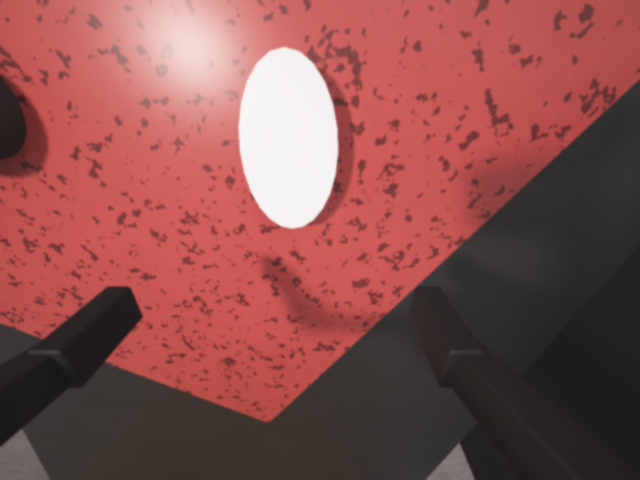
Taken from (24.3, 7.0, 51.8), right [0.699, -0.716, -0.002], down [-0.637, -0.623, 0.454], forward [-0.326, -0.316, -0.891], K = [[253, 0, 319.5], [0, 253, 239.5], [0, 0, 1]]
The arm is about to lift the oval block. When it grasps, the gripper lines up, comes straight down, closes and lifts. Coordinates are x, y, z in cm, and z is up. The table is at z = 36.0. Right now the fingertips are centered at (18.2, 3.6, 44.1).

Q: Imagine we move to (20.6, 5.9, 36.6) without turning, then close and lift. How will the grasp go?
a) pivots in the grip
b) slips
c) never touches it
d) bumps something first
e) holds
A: e

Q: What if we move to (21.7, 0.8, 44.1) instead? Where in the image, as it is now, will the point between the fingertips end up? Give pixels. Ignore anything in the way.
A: (389, 292)

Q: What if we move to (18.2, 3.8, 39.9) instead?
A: (284, 248)

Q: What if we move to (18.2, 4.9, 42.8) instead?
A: (255, 265)

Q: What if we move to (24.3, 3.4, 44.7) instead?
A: (409, 208)

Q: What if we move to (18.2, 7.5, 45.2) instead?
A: (171, 258)

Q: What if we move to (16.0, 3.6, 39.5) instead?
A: (262, 271)

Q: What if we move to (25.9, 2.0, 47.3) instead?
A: (556, 242)

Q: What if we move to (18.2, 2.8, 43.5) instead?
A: (291, 303)
